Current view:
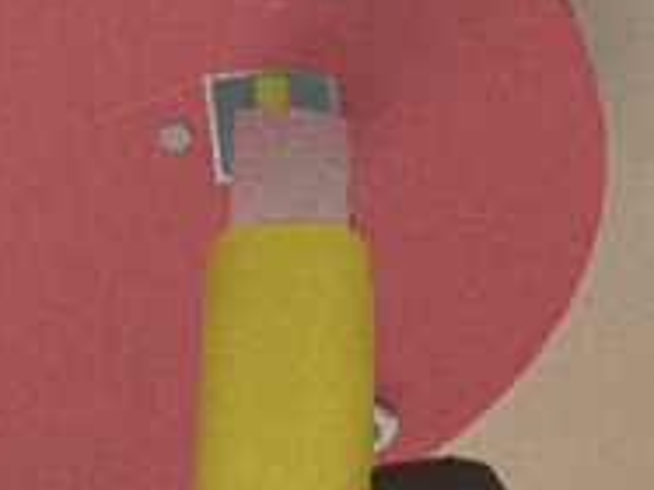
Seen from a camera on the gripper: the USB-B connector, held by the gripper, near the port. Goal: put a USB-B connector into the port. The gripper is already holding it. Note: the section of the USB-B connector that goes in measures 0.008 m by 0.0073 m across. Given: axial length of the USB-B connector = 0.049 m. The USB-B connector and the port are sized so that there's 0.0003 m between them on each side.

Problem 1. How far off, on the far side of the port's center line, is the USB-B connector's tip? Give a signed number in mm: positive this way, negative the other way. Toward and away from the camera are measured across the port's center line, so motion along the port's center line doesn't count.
0.6
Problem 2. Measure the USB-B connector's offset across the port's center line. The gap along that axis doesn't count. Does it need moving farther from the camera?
No.
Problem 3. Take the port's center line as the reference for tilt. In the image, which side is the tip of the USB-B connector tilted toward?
Right
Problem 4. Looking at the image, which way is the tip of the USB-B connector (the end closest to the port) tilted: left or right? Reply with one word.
right
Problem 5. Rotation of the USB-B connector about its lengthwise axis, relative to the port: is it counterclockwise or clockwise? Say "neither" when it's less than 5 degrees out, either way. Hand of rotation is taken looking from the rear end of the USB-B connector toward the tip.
neither
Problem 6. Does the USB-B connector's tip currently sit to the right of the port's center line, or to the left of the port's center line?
Right
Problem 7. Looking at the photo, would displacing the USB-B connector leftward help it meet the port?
Yes
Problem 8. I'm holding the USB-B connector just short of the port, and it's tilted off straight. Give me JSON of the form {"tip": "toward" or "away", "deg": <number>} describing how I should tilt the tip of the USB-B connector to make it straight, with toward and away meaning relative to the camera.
{"tip": "away", "deg": 5}
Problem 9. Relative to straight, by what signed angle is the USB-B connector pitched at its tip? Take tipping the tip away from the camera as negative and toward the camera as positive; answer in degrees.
+5°
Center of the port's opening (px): (274, 122)
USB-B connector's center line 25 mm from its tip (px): (287, 452)
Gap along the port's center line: 2.2 mm
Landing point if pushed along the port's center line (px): (292, 127)
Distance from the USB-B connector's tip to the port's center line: 1.3 mm
